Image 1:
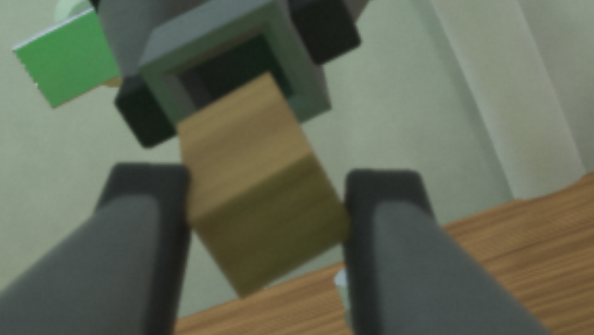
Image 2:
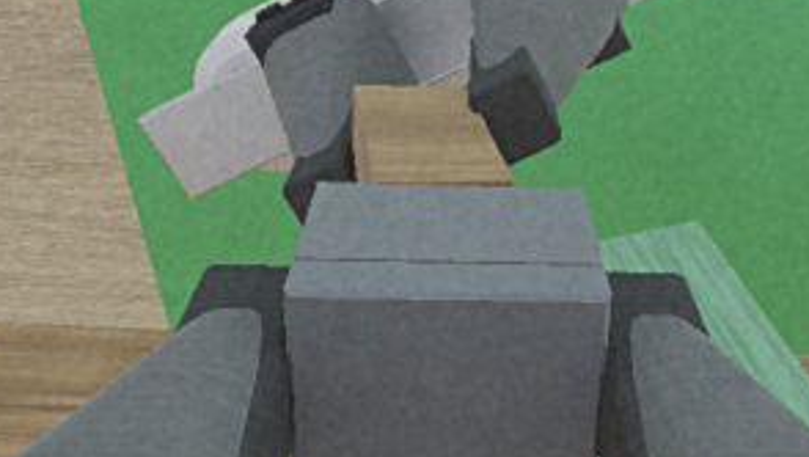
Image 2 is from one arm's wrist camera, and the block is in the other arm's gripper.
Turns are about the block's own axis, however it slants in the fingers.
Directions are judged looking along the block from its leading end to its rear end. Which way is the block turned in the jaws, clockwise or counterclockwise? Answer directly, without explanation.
clockwise

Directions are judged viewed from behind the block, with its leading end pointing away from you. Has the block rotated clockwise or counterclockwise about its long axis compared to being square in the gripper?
counterclockwise

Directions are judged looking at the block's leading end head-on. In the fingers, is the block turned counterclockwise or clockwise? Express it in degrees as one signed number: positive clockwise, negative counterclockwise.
30.7
